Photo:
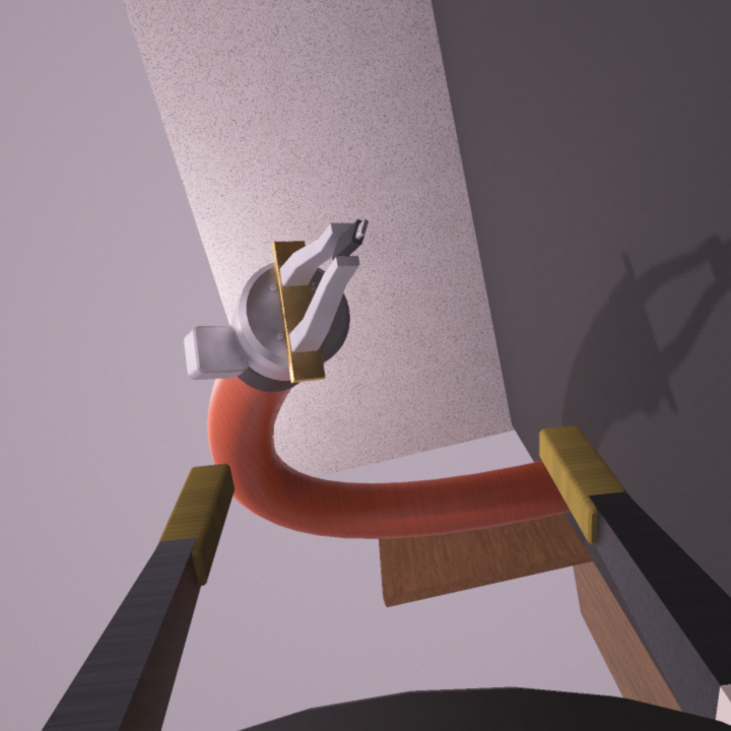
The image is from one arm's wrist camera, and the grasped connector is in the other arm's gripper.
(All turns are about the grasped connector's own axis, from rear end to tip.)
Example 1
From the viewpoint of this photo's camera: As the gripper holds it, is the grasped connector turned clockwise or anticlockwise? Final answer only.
clockwise

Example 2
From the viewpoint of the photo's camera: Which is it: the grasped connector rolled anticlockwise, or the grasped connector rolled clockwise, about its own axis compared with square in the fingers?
clockwise
